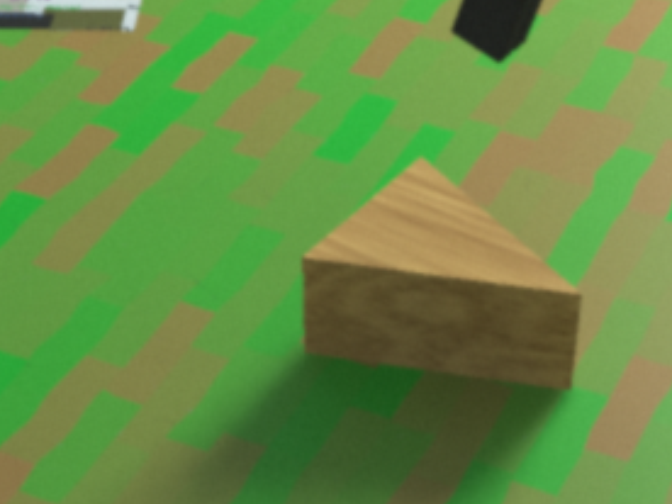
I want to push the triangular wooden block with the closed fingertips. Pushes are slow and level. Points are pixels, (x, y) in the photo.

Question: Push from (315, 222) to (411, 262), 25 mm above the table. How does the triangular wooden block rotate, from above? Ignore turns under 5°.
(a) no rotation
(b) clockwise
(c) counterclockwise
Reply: a
